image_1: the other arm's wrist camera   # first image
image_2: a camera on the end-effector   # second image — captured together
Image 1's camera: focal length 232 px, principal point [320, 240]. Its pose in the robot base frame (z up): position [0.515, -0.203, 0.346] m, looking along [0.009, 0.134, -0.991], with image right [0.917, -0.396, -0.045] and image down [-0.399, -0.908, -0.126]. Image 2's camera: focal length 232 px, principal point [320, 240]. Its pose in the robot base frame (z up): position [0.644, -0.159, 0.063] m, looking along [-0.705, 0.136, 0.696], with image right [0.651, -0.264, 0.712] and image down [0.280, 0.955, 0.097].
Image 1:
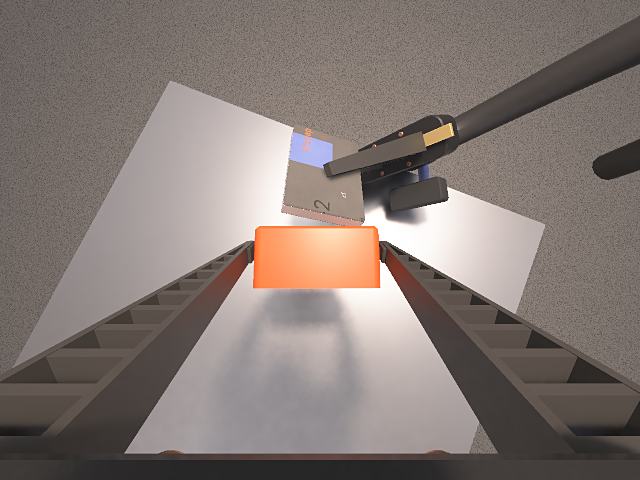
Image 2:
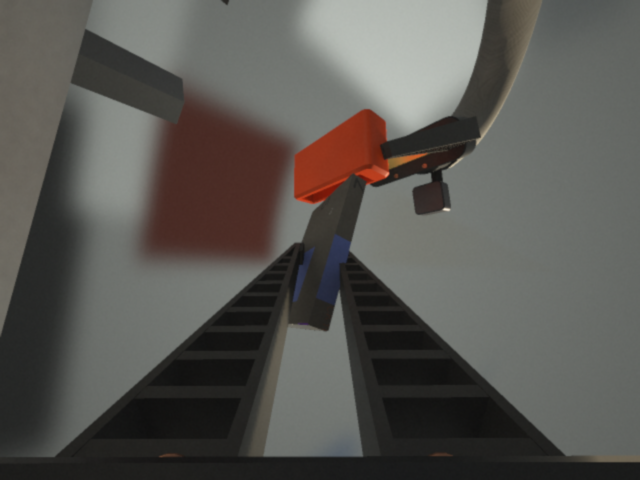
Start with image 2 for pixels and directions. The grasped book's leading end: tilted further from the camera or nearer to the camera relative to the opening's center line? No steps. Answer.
further

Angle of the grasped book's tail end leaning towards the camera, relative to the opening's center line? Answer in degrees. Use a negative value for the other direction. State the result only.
18.6

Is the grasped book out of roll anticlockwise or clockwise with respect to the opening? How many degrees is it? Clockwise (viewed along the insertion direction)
anticlockwise, 17.3°

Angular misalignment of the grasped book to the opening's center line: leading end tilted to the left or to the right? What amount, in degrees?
right, 15.5°

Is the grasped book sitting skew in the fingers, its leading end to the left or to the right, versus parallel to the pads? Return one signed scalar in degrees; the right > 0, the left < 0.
16.4

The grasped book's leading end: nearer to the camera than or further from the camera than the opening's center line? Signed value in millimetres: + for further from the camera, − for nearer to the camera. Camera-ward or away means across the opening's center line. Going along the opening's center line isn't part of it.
-9.7

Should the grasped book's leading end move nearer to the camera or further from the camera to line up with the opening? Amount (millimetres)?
further, 9.7 mm

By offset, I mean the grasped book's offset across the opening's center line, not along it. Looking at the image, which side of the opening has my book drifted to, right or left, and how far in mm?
Right, 2.3 mm

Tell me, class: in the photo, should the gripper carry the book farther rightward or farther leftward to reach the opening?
It should carry it farther leftward.

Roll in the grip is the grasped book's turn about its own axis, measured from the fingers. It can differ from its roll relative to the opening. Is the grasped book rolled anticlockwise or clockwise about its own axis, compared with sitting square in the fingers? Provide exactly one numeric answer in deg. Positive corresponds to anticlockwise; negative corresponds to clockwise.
-27.3
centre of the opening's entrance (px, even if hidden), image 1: [311, 228]
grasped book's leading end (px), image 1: [323, 217]
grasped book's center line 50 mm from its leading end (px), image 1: [324, 169]
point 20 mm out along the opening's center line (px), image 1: [311, 200]
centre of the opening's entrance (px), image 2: [332, 191]
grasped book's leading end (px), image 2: [335, 198]
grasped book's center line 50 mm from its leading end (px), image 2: [316, 260]
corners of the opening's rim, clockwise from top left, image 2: [300, 199], [359, 175], [372, 180], [313, 203]
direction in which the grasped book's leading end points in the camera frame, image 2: [0.28, -0.86, 0.43]
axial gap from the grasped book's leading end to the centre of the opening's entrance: 9.0 mm
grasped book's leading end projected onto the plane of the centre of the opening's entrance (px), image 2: [335, 186]
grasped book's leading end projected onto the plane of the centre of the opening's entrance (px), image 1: [323, 230]

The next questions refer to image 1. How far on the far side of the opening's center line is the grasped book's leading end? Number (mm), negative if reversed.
5.3

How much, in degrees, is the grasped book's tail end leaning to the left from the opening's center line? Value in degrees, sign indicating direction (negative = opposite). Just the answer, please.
-1.5
